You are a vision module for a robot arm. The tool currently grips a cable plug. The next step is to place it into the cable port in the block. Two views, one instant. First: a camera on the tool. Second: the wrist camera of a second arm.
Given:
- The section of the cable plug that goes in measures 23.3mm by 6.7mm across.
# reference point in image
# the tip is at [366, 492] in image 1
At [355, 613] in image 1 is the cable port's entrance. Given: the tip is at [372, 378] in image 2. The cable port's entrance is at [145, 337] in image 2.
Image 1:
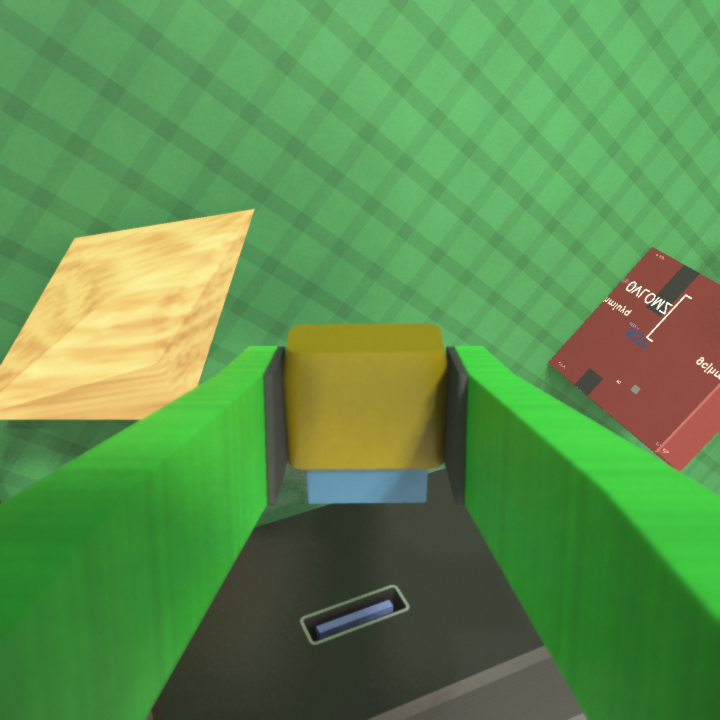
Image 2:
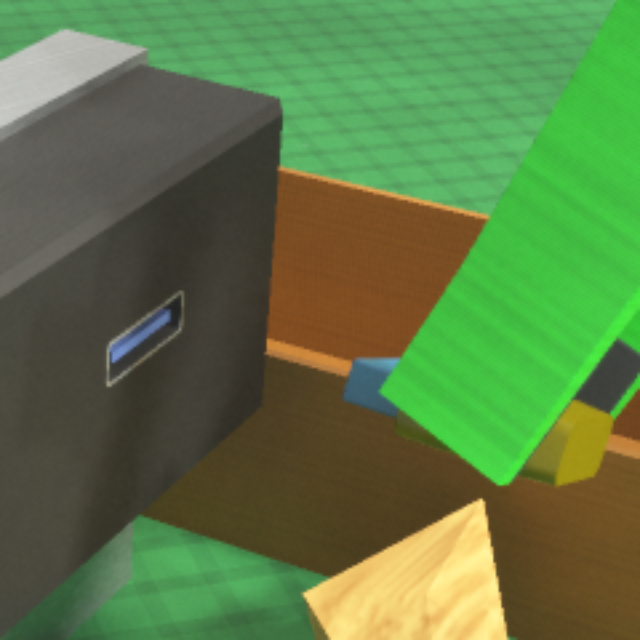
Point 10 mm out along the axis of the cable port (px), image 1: [354, 584]
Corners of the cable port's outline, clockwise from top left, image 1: [302, 619], [394, 586], [407, 607], [313, 642]
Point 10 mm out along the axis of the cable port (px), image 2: [196, 353]
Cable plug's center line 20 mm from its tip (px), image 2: [489, 417]
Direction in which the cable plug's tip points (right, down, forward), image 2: [-0.85, -0.32, 0.42]
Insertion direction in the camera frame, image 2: [-0.85, -0.29, 0.44]
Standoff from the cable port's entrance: 4.24 cm
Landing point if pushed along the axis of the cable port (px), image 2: [145, 307]
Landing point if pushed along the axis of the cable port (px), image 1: [366, 632]
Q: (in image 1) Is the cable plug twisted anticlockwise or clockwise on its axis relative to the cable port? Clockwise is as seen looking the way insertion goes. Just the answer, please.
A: Clockwise
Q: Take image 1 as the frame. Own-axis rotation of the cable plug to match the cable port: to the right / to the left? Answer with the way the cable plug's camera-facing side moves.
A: Right
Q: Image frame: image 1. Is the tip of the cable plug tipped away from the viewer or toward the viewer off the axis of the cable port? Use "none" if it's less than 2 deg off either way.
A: none
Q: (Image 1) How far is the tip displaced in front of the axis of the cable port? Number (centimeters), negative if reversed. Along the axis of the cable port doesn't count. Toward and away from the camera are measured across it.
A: 0.52
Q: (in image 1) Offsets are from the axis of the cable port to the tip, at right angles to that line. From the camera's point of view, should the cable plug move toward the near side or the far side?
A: Toward the far side.
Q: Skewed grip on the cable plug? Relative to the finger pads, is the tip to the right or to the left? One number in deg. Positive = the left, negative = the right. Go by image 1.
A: -1
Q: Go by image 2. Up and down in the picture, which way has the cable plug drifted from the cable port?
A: Up
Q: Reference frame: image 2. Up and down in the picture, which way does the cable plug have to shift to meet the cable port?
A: Down
